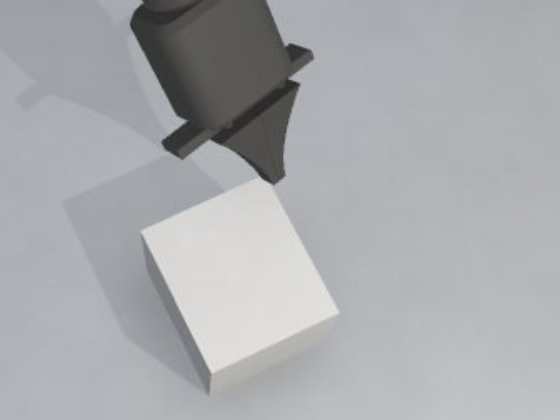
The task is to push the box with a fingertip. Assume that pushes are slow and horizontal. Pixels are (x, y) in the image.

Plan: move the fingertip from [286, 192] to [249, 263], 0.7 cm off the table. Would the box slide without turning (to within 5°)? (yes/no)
no
